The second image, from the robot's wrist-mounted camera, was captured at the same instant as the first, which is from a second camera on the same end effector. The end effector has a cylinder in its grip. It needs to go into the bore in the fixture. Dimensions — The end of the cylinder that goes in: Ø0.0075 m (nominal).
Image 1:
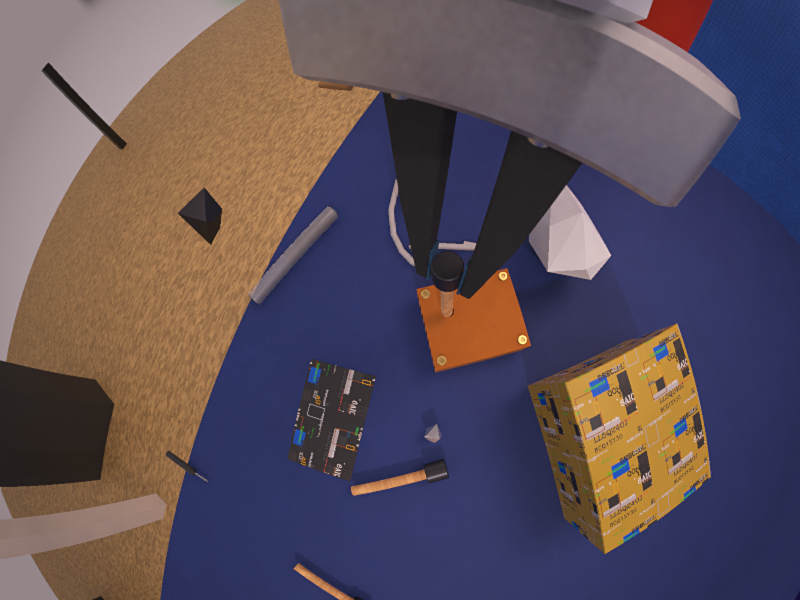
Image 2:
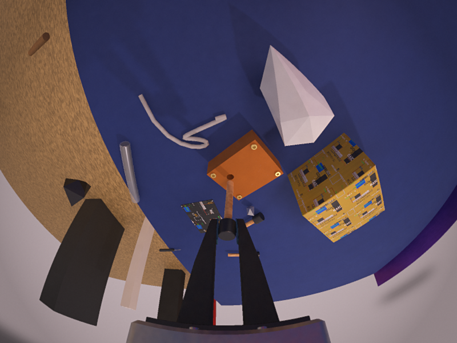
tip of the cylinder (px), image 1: (446, 311)
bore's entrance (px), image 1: (448, 311)
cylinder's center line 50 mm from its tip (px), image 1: (447, 282)
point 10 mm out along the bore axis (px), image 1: (448, 307)
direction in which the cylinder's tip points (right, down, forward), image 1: [0.14, 0.33, 0.93]
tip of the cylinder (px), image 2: (230, 182)
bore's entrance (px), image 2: (230, 177)
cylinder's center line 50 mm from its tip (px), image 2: (228, 217)
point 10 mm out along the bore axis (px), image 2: (230, 182)
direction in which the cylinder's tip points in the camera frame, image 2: [0.05, -0.60, 0.80]
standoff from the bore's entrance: 7.3 mm
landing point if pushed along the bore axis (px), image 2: (230, 178)
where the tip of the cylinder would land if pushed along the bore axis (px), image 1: (446, 314)

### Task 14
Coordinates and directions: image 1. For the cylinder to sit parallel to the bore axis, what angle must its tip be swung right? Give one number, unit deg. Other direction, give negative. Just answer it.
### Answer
-2

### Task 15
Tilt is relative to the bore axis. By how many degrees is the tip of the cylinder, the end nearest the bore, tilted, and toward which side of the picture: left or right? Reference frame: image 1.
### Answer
2° to the right

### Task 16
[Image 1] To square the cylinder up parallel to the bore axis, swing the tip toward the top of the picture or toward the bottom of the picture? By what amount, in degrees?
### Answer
up, 3°

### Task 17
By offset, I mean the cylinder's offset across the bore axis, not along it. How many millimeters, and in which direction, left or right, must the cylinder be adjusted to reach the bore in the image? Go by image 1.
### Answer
1.3 mm, right
